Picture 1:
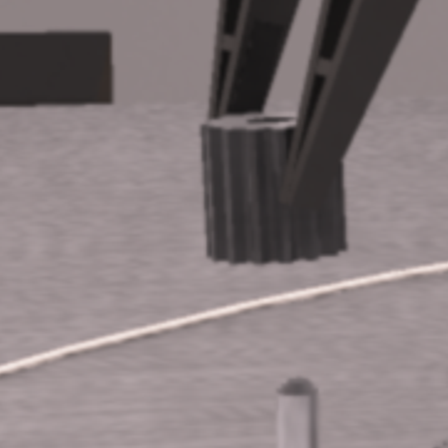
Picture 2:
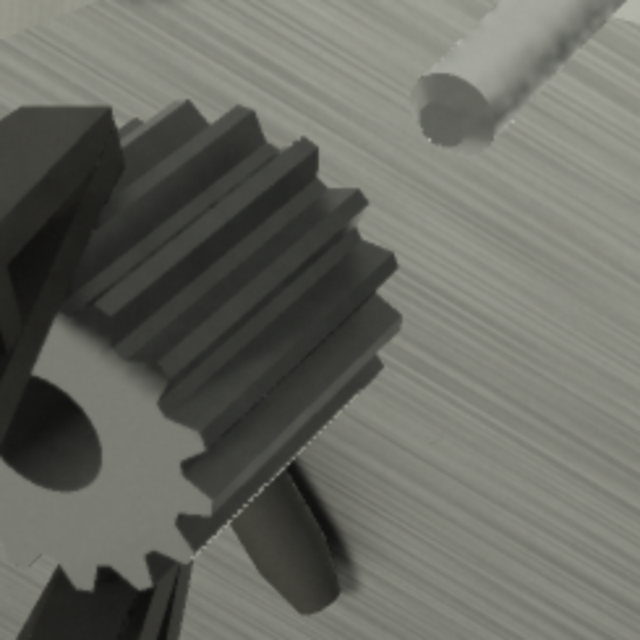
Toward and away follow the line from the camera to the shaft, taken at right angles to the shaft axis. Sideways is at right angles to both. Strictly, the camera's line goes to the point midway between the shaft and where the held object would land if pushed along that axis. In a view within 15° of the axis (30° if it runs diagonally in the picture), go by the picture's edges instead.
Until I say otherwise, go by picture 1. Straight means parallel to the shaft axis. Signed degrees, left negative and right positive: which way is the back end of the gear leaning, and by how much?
-2°
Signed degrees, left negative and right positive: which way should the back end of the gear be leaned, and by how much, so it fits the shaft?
+2°
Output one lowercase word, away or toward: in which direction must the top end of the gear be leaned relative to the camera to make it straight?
toward
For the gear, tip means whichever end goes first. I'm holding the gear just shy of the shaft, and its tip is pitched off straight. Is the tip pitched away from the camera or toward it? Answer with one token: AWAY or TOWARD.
TOWARD
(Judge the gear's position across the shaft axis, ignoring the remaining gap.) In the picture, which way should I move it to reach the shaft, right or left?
right
